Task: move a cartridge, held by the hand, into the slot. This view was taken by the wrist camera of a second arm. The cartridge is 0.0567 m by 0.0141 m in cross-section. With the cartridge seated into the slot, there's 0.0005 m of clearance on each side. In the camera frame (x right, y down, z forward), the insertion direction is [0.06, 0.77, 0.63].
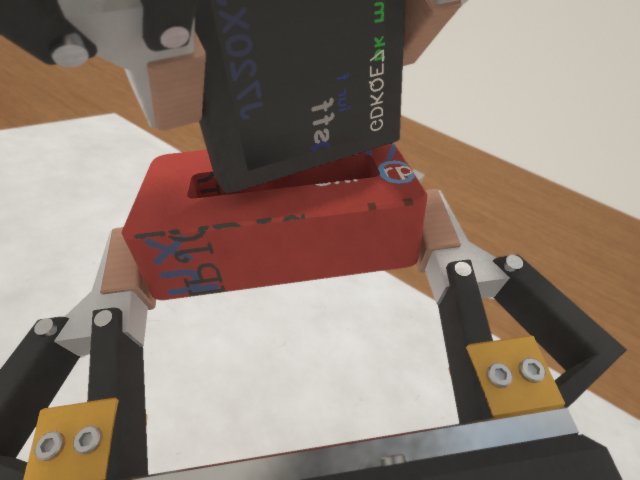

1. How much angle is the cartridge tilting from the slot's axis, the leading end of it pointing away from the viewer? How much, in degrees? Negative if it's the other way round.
-1.8
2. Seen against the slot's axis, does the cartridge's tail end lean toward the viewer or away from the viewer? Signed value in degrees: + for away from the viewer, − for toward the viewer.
+1.8
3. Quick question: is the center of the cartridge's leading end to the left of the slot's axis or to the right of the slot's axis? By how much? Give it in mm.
8.6 mm right
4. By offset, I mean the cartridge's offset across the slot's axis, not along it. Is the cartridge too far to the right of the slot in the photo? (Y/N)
Y
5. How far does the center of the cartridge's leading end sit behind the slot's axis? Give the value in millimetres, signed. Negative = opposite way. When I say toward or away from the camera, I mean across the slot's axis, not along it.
+0.1
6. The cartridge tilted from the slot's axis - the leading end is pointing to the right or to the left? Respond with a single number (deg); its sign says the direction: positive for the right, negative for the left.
+1.5
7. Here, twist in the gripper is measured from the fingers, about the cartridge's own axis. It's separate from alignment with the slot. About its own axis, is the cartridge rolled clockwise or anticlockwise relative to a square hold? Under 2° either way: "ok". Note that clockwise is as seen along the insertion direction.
Clockwise
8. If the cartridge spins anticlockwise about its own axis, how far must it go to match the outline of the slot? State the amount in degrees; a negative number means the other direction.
-19.5
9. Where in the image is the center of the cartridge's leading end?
(310, 156)
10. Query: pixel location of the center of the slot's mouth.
(284, 175)
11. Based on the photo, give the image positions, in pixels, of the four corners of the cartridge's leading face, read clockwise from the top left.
(212, 174), (377, 126), (402, 140), (226, 195)
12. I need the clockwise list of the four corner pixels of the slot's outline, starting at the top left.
(192, 173), (370, 153), (382, 176), (186, 199)
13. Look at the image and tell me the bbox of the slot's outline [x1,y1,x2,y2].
[186, 153, 382, 199]
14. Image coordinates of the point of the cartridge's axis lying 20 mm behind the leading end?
(303, 88)
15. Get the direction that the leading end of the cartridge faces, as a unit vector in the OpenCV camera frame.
[0.08, 0.79, 0.61]
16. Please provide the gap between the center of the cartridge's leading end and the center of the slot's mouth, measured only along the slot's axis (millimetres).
5.2
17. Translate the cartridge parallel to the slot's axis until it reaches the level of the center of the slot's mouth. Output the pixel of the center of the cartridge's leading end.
(311, 172)
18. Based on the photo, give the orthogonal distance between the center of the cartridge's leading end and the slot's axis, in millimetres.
8.6
